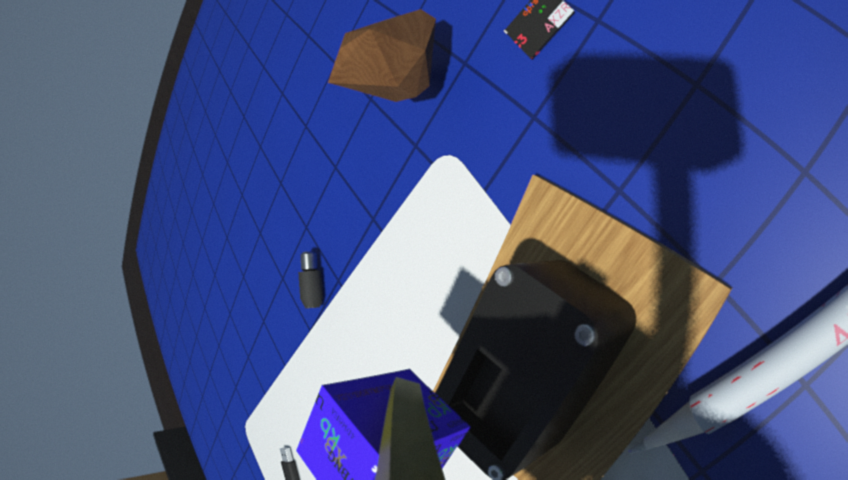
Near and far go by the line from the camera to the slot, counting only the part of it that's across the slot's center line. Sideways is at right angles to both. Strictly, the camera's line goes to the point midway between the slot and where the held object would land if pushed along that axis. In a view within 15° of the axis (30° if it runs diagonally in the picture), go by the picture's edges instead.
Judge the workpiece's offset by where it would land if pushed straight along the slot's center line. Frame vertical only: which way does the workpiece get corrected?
Toward the bottom
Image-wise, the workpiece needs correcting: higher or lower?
Lower
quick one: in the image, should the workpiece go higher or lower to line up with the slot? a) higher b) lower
b
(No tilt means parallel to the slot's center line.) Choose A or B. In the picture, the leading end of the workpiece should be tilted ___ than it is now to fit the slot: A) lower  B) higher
B
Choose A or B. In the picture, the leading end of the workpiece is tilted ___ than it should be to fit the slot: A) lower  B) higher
A
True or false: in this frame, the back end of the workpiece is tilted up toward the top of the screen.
True
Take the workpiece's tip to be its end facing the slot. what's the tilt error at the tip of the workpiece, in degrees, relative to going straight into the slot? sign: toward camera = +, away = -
-3°
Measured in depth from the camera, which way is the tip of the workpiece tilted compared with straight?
Away from the camera
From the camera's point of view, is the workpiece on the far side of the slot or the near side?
The far side
